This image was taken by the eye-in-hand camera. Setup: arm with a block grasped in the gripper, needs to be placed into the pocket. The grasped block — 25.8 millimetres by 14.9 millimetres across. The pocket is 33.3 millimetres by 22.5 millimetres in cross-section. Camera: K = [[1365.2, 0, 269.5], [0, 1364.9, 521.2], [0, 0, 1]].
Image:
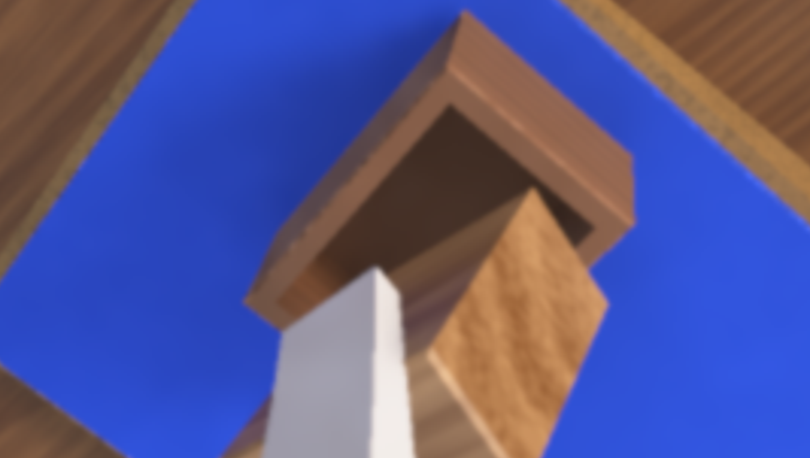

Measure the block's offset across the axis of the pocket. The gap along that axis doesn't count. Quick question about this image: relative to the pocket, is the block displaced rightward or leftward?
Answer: It's displaced rightward.
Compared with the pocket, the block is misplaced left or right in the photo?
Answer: Right
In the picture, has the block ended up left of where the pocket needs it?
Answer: No
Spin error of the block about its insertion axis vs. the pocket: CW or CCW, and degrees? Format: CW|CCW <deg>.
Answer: CW 14
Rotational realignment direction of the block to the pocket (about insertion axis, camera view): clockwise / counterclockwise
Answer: counterclockwise
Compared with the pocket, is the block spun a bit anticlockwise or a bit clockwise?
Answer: clockwise
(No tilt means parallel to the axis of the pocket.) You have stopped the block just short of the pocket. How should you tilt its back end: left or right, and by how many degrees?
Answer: Right, 10°
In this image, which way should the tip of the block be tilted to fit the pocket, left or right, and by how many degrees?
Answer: Left, 10 degrees
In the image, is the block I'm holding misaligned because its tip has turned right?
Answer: Yes
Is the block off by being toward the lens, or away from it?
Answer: Toward the lens, 3.4 mm.
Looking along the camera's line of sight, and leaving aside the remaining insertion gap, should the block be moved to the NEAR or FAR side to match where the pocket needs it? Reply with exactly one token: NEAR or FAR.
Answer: FAR
